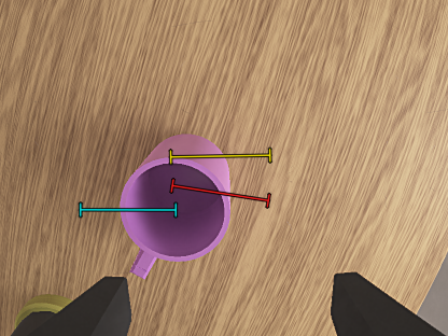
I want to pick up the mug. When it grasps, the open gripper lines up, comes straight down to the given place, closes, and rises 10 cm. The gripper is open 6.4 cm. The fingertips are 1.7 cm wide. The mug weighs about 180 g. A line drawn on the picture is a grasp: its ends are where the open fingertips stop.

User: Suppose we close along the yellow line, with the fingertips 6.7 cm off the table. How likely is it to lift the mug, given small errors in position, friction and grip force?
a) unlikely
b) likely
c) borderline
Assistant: a
